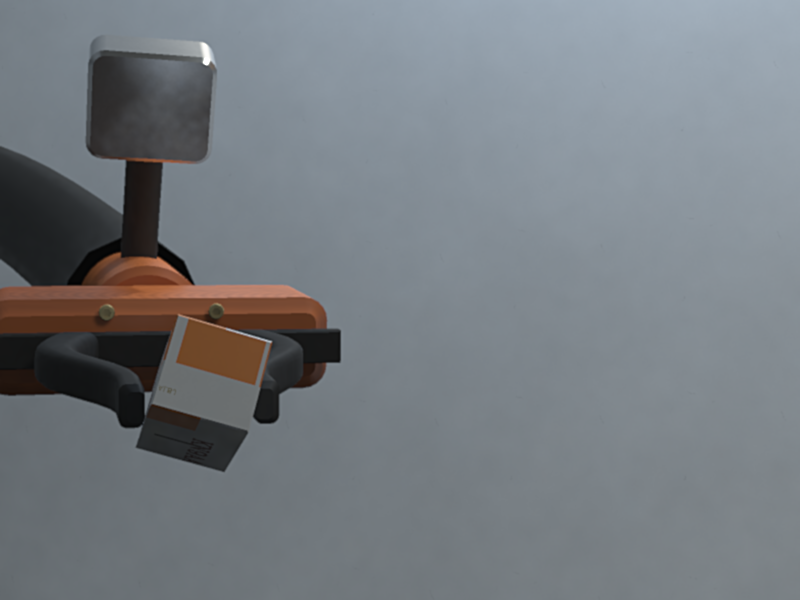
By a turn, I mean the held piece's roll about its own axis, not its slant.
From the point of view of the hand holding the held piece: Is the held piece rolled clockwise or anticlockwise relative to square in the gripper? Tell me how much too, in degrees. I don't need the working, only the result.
18° anticlockwise
